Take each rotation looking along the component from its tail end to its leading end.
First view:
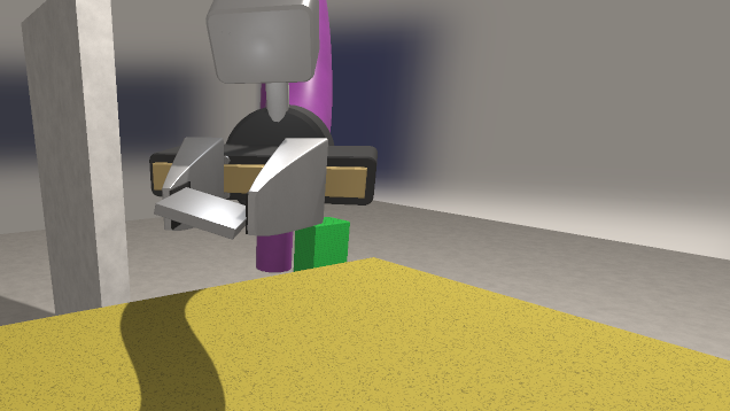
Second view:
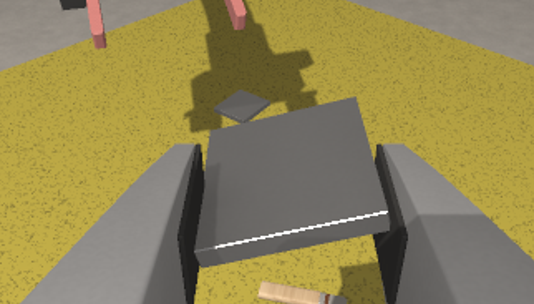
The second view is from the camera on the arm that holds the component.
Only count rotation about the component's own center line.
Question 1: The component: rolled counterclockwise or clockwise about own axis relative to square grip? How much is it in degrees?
counterclockwise, 15 degrees

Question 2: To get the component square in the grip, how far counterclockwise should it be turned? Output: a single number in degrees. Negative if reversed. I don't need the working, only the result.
-15

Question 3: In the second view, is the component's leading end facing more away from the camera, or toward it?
away
